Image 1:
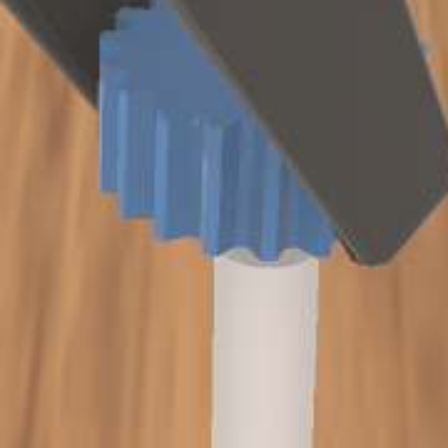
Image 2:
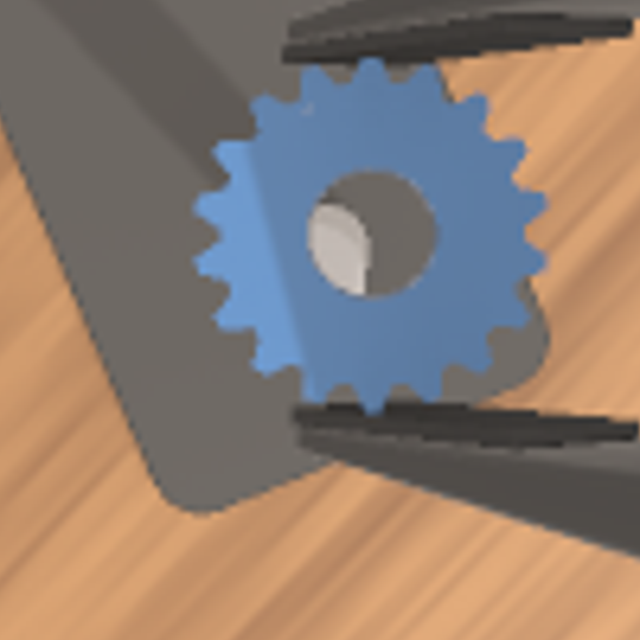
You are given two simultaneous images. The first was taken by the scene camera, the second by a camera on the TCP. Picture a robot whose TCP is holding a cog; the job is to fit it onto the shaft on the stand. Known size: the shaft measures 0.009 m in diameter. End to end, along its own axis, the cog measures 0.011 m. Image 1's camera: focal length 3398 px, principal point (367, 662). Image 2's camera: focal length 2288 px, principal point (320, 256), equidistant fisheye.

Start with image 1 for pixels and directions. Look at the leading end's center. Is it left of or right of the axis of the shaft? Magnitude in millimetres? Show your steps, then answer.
Leading end at (258, 177), shaft at (267, 242)
Gap along the axis ≈ 9.6 mm
Pushed straight on, it lands at (256, 278)
Its miss has a component of 9.9 px left
Scale that way ≈ 11.79 px/mm
Offset = 9.9 / 11.79 = 0.8 mm
Answer: 0.8 mm left
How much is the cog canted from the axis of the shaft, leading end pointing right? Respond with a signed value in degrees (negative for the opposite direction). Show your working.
Leading end at (258, 177)
10 mm back along its center line: (264, 68)
If it were straight, that would be at (261, 66)
The difference has a component of 3.2 px right
At about 12.4 px/mm, that's 3.2 / 12.4 = 0.3 mm
Its rear end leans asin(0.3 / 10) = 2° that way, so its leading end points left
Answer: -2
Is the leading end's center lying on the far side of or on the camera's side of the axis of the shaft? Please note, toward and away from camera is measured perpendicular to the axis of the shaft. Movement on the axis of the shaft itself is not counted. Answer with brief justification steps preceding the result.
Leading end at (258, 177), shaft at (267, 242)
Gap along the axis ≈ 9.6 mm
Pushed straight on, it lands at (256, 278)
Its miss has a component of 36.9 px towards the camera
Scale that way ≈ 5.82 px/mm
Offset = 36.9 / 5.82 = 6.3 mm
Answer: camera's side
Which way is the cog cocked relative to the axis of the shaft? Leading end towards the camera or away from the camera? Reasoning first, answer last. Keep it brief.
Leading end at (258, 177)
10 mm back along its center line: (264, 68)
If it were straight, that would be at (261, 66)
The difference has a component of 1.6 px towards the camera
At about 5.55 px/mm, that's 1.6 / 5.55 = 0.3 mm
Its rear end leans asin(0.3 / 10) = 2° that way, so its leading end points away from the camera
Answer: away
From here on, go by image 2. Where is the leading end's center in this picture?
(371, 233)
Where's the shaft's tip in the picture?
(312, 277)
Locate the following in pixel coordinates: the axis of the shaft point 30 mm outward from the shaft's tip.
(301, 301)
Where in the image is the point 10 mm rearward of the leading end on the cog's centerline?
(371, 233)
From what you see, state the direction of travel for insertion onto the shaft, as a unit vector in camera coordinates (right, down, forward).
[0.02, -0.05, 1.00]
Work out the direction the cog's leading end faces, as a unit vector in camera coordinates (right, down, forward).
[0.02, -0.01, 1.00]
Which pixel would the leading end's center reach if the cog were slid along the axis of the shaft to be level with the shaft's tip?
(371, 229)
